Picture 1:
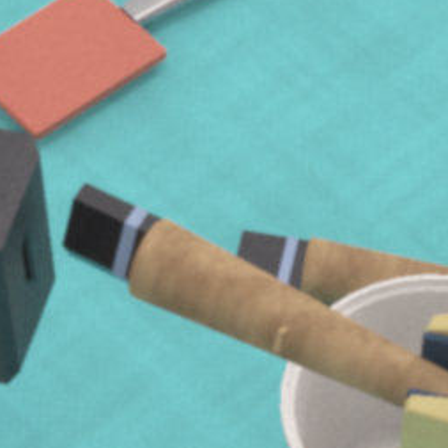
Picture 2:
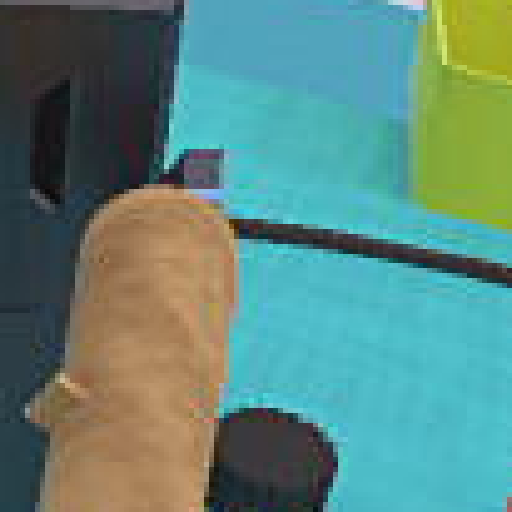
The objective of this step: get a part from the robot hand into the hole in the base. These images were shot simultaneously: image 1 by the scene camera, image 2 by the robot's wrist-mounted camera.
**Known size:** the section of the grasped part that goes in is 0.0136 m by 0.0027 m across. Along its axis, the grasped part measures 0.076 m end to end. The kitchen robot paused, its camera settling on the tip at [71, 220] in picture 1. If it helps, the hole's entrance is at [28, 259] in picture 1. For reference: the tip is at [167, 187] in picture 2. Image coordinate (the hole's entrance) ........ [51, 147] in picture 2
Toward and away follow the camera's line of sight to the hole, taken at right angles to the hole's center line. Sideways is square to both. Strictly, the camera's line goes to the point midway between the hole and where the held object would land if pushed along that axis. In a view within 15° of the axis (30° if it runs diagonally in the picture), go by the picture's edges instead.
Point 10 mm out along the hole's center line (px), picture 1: [86, 272]
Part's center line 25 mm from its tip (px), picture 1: [198, 281]
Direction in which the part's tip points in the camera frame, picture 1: [-0.86, -0.43, 0.27]
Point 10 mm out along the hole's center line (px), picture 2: [66, 191]
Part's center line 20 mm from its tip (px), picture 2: [155, 284]
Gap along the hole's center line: 3.6 mm
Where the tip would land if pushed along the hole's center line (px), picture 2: [159, 172]
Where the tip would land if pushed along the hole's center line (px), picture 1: [50, 215]
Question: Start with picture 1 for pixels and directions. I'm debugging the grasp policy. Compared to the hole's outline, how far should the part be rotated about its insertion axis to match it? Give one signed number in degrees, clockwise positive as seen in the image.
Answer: -31°
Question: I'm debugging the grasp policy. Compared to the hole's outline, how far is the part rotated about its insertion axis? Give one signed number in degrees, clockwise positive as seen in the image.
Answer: 31°
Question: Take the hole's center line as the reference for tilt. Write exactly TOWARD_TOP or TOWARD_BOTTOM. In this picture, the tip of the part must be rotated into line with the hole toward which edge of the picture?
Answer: TOWARD_BOTTOM
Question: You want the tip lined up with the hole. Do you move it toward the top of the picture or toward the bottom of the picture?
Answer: Down
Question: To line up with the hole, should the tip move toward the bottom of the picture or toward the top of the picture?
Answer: Down
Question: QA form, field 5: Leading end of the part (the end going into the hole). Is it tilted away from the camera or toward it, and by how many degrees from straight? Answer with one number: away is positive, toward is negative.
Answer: 10°
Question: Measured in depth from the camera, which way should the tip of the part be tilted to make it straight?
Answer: Toward the camera
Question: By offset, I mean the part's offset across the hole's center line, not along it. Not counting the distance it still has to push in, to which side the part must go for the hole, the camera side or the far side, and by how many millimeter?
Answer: To the camera side, 8.6 mm.
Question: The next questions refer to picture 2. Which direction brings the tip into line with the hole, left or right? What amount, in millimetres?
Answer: 9.0 mm left
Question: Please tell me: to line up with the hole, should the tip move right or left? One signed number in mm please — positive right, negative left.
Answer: -9.0
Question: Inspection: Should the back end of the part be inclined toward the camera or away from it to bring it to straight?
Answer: The back end should be inclined 8° away from the camera.
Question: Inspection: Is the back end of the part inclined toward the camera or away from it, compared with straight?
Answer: The back end is inclined 8° toward the camera.
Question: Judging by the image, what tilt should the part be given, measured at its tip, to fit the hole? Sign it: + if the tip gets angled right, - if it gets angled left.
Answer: -14°
